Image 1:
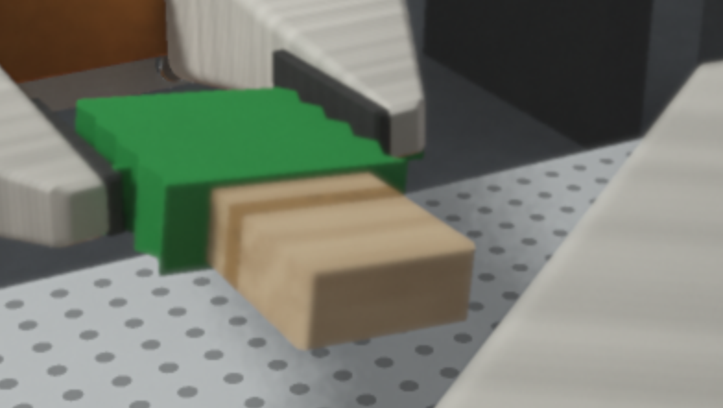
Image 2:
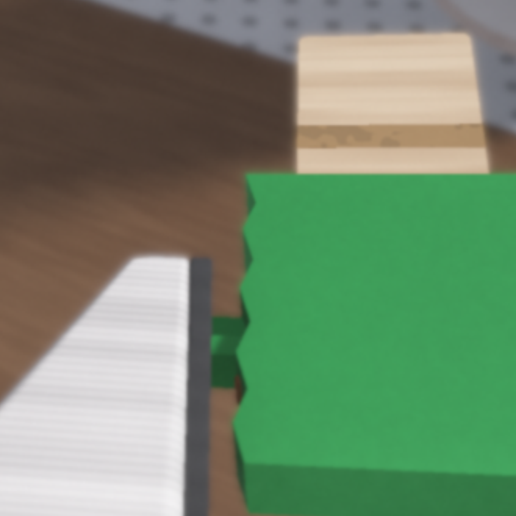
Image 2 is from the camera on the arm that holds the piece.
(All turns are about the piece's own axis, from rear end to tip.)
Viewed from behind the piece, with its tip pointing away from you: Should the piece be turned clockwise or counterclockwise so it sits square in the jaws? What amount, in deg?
Clockwise, 7.5°

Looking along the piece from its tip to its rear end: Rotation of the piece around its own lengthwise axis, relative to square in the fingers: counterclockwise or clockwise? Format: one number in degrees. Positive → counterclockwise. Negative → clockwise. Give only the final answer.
-7.5

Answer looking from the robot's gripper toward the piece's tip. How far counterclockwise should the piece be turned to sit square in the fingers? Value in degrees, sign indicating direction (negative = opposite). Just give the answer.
-7.5

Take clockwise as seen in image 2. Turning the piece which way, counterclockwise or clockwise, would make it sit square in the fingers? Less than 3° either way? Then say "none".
Clockwise
